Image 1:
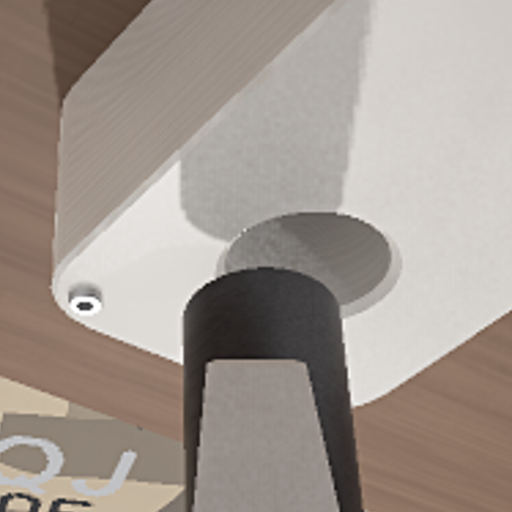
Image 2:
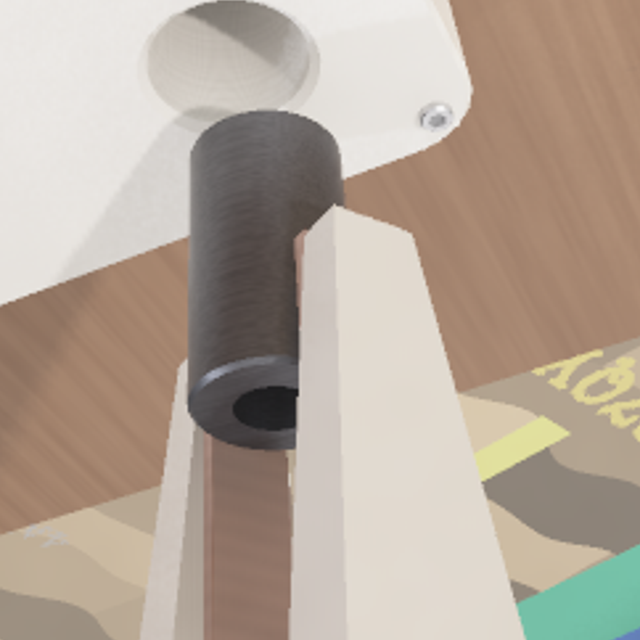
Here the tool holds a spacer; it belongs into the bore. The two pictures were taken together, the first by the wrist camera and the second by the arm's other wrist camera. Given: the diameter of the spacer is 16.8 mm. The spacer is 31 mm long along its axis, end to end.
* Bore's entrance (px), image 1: x=308, y=271
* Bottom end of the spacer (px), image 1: x=261, y=320
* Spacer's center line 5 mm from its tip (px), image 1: x=263, y=357
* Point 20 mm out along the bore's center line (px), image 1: x=321, y=424
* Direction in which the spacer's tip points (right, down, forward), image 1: [0.00, -0.71, 0.70]
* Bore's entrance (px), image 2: x=229, y=70
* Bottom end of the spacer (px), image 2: x=265, y=161
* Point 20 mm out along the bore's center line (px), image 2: x=238, y=199
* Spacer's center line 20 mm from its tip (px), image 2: x=271, y=312
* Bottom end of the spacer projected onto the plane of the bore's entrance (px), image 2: x=259, y=105
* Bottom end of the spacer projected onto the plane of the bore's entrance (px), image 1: x=257, y=253
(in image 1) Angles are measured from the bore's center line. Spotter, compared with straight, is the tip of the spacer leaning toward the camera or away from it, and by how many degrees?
Away from the camera, 5°
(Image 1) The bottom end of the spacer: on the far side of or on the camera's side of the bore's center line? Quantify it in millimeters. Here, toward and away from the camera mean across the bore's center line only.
3.8 mm to the camera's side
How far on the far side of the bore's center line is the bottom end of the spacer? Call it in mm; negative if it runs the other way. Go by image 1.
-3.8
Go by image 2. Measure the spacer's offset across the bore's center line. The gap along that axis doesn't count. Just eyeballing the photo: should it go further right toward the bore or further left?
It should go further left.
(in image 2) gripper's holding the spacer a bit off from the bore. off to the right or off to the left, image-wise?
to the right
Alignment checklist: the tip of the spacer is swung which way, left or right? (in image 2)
right
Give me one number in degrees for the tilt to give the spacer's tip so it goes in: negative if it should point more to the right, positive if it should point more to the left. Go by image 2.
+2°
